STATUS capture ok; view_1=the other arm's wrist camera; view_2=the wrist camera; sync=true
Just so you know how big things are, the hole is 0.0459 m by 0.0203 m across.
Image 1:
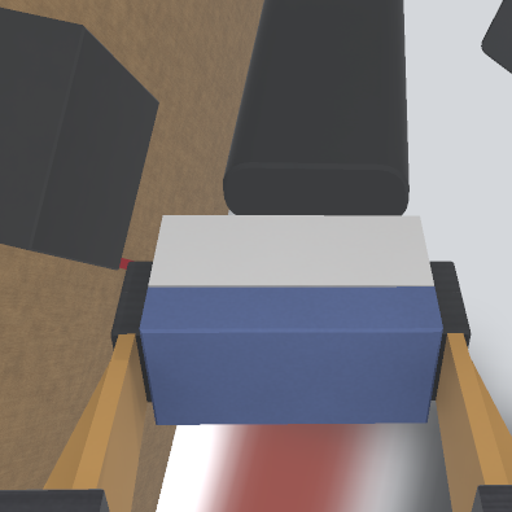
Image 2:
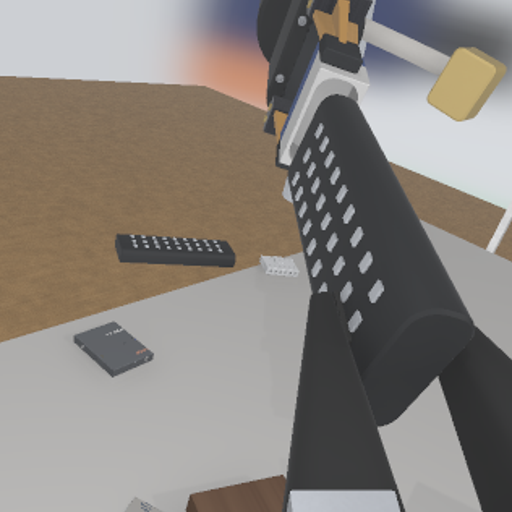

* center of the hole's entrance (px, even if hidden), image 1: (292, 262)
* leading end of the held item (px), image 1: (315, 196)
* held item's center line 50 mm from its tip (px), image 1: (326, 82)
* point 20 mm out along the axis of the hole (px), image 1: (292, 206)
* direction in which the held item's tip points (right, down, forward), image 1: [-0.05, 0.72, -0.69]
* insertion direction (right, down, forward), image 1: [0.03, 0.66, -0.75]
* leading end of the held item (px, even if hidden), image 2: (321, 144)
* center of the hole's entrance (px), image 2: (321, 126)
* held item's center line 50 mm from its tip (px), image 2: (342, 205)
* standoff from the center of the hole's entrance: 29.2 mm
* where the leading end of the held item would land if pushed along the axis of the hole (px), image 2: (319, 113)
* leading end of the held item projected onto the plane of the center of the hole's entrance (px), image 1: (318, 276)
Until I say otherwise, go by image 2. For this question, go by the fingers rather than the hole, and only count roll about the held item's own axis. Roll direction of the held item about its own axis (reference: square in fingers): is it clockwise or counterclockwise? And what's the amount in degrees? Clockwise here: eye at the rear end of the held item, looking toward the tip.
clockwise, 19°
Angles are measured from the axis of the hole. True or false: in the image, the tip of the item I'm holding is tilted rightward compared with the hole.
False
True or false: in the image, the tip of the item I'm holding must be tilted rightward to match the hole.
True
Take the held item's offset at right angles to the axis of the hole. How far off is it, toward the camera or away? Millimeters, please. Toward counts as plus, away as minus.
+6.5 mm
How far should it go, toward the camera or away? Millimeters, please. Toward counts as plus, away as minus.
-6.5 mm
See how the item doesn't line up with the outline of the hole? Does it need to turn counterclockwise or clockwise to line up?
counterclockwise
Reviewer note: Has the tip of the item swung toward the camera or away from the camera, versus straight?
The tip has swung 2° away from the camera.
